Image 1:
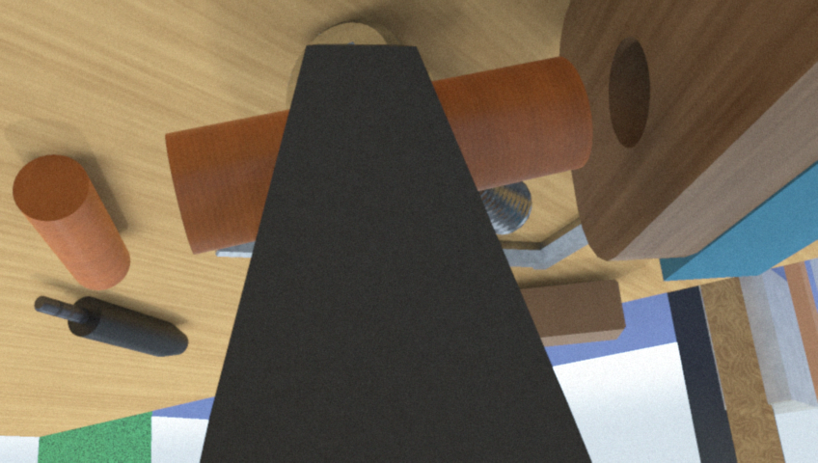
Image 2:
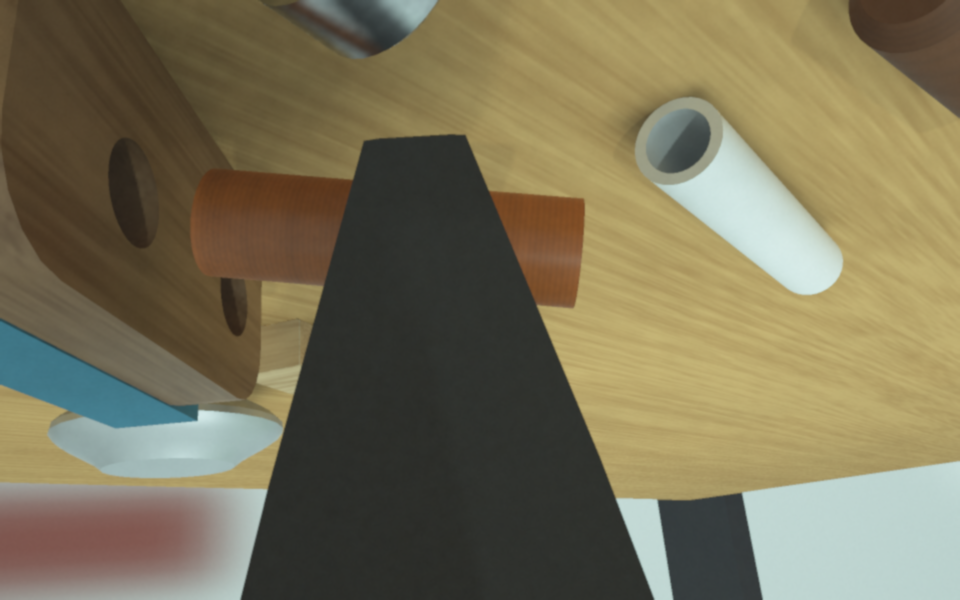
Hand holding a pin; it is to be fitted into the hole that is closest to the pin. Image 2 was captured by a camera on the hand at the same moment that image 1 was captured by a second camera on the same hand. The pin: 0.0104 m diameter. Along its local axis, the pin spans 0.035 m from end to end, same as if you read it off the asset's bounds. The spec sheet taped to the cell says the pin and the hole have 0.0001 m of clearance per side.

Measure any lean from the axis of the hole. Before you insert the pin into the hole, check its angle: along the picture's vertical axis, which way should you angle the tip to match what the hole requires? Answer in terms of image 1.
Down
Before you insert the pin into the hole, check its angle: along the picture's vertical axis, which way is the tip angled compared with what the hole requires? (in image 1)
Up
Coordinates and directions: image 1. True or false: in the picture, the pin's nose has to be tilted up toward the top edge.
False
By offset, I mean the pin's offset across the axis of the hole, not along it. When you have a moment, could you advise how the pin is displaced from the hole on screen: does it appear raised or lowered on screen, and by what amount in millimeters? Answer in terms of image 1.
Lowered, 2 mm
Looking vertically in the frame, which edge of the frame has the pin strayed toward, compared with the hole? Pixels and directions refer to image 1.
The bottom edge
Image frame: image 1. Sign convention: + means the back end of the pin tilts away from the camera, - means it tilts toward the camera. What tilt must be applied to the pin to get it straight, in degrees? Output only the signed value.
+6
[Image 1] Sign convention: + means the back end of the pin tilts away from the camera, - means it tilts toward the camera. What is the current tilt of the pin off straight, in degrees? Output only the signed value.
-6
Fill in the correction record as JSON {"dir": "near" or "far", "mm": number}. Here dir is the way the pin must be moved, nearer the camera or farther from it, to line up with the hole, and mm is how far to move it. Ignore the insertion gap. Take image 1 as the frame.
{"dir": "far", "mm": 3}
